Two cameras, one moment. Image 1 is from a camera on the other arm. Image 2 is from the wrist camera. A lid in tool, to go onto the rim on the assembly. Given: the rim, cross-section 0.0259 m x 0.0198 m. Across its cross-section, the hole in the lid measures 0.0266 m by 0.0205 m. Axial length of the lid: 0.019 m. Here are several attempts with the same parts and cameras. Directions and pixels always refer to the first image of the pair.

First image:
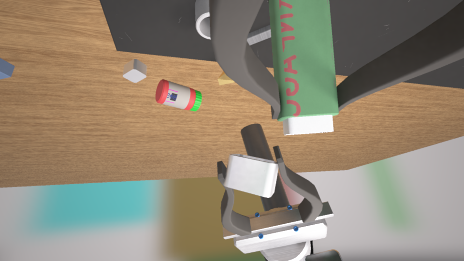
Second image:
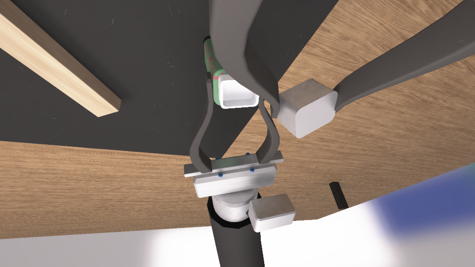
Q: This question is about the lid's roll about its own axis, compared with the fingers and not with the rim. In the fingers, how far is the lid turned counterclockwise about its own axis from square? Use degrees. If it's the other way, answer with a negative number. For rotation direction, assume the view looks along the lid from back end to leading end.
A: 8
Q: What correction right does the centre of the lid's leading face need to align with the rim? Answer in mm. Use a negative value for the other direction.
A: 33
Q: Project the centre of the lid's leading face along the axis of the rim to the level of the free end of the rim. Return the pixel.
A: (253, 136)
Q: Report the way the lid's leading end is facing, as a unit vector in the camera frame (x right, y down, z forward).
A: [0.18, -0.98, 0.04]
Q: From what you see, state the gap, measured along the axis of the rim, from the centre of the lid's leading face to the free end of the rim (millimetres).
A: 13 mm

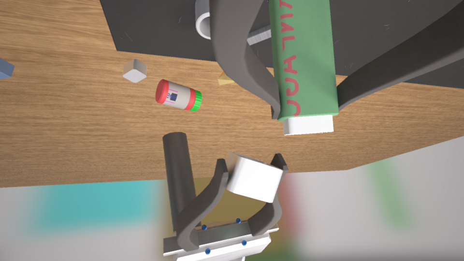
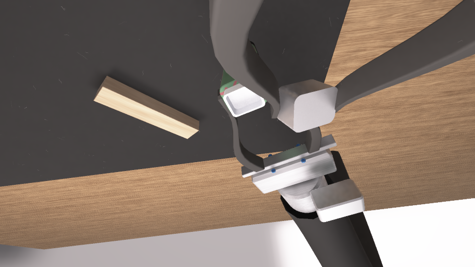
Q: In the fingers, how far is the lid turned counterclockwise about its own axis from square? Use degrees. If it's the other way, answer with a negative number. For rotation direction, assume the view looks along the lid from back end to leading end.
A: 1
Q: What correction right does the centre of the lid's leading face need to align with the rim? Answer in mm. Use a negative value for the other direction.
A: 31
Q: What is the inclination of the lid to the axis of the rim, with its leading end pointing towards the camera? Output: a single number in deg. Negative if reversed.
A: -6
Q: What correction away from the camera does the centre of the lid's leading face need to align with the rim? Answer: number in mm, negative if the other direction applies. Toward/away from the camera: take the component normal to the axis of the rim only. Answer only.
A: 13
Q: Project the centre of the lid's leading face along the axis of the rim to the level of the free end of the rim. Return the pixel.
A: (254, 136)
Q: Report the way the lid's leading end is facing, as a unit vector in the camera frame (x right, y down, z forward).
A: [0.33, -0.94, 0.05]
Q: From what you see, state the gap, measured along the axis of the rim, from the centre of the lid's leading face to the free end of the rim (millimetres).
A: 14 mm

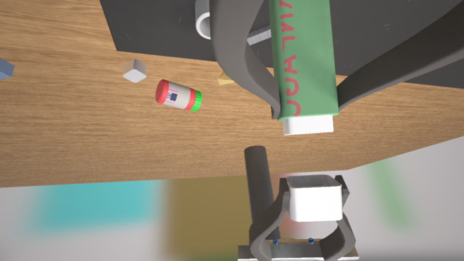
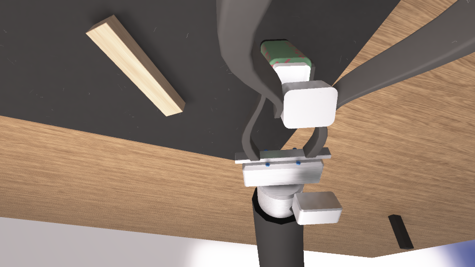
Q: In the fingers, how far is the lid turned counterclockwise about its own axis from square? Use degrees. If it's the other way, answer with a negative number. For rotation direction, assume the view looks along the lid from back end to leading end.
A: 0
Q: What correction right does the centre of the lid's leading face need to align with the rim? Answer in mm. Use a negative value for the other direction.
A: 0
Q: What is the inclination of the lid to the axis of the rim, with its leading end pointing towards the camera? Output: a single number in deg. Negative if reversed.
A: 7
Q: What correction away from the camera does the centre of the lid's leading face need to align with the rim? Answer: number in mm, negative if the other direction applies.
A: 4
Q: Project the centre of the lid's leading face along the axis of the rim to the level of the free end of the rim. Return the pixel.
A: (306, 133)
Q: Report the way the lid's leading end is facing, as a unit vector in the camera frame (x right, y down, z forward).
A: [-0.08, -0.99, -0.08]
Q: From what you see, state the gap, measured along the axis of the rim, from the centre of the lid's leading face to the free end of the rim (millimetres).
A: 28 mm

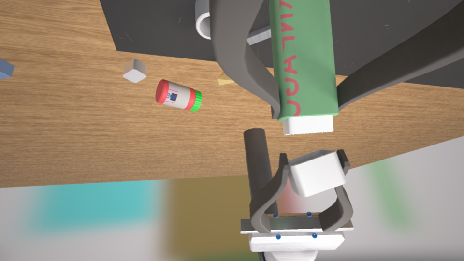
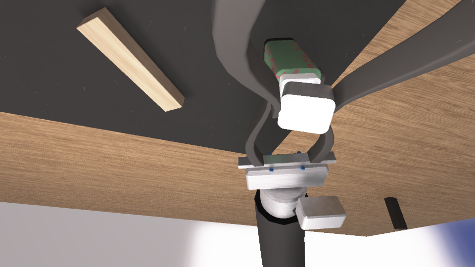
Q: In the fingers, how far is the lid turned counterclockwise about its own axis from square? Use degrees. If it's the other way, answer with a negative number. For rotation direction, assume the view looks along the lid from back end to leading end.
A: -5
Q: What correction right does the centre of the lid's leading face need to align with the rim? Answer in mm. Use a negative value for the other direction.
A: 1
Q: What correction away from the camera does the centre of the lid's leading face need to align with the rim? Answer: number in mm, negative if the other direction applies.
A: -2
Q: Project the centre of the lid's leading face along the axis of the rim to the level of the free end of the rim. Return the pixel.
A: (305, 133)
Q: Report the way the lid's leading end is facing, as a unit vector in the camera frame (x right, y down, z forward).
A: [-0.32, -0.95, 0.04]
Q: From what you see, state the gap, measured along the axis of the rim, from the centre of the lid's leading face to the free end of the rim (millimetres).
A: 15 mm

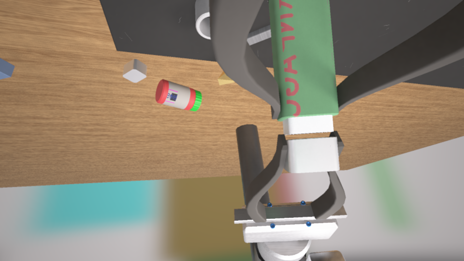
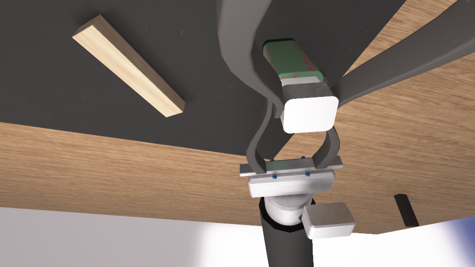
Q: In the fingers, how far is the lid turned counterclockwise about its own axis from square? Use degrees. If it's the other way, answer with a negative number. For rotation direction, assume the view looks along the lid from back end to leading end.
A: 0
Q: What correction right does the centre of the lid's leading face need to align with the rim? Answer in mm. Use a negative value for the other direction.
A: 0
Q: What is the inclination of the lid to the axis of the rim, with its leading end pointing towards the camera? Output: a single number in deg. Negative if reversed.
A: 0
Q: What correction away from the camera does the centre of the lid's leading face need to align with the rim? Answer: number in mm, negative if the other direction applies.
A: 0
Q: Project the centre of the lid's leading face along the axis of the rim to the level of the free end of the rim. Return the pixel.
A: (307, 133)
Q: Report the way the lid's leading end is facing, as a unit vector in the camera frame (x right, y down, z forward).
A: [-0.06, -1.00, 0.04]
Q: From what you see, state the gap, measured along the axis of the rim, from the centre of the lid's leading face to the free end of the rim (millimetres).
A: 3 mm
